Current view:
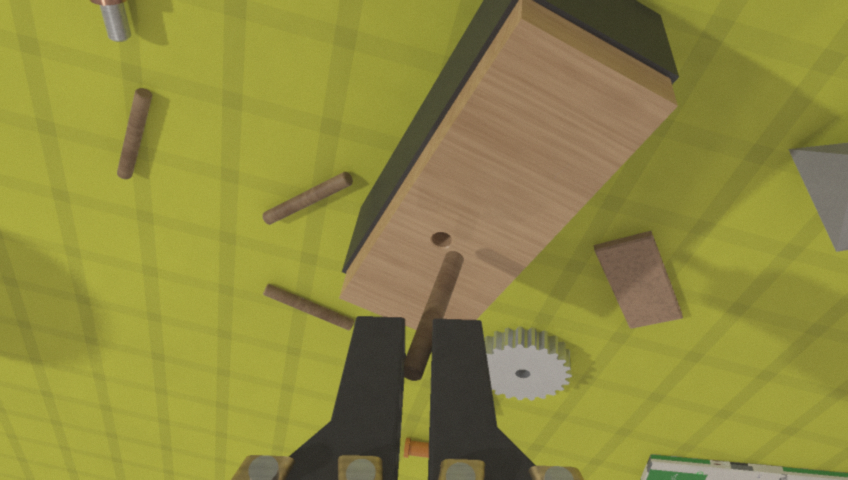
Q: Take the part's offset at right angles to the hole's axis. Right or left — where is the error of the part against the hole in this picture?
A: Right
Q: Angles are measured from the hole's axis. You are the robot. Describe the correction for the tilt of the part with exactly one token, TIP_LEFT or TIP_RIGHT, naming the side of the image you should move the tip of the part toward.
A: TIP_LEFT
